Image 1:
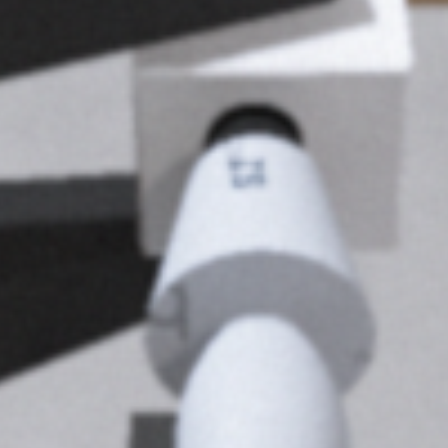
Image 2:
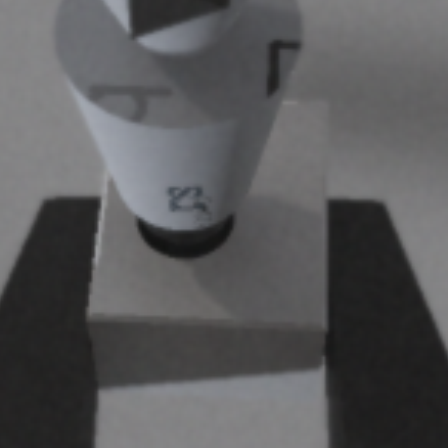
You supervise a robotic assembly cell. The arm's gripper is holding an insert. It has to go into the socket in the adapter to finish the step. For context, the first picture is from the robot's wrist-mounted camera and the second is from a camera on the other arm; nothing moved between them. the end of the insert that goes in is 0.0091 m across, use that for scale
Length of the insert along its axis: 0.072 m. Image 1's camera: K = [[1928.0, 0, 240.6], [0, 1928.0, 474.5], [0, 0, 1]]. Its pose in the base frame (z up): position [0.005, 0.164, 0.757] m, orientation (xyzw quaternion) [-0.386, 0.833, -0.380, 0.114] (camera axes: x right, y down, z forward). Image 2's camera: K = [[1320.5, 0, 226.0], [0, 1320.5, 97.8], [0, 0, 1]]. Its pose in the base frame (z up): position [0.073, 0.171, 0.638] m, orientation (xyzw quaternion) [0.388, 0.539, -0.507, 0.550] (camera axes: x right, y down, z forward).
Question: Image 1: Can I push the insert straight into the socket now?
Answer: Yes. It's lined up and straight, so push it straight in.
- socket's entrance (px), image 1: (253, 144)
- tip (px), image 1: (255, 145)
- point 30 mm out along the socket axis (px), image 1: (258, 355)
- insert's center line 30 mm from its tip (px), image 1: (260, 356)
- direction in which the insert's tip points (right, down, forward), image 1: [-0.01, -0.71, 0.70]
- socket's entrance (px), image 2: (185, 216)
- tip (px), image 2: (185, 214)
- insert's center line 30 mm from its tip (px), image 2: (178, 9)
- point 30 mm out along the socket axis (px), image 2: (177, 12)
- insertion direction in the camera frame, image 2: [0.00, 0.59, 0.80]
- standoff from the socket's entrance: 0.2 mm
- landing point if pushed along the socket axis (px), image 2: (185, 214)
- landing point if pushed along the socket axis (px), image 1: (255, 144)
